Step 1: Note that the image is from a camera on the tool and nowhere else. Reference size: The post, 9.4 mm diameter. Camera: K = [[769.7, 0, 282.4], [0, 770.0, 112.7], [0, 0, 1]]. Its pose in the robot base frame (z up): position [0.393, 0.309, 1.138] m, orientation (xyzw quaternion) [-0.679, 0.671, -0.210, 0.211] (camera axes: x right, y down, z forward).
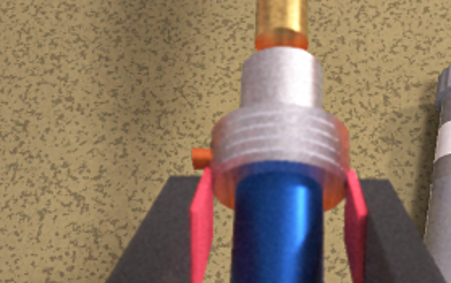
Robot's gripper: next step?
It's lined up and straight, so push it straight on.
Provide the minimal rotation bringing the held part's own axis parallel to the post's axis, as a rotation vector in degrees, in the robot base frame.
[0, 0, 0]
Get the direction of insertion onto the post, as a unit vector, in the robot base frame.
[1.00, 0.00, 0.04]
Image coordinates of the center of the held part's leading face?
(282, 70)
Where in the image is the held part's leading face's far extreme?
(281, 92)
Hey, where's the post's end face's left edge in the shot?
(254, 43)
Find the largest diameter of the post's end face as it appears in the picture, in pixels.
54
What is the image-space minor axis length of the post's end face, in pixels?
32
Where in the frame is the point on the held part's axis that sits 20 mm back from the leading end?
(279, 174)
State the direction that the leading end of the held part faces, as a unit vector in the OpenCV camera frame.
[0.02, -0.85, 0.53]
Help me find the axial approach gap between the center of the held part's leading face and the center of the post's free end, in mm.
5.7
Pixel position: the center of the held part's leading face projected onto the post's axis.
(281, 70)
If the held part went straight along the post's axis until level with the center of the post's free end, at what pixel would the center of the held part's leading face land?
(282, 43)
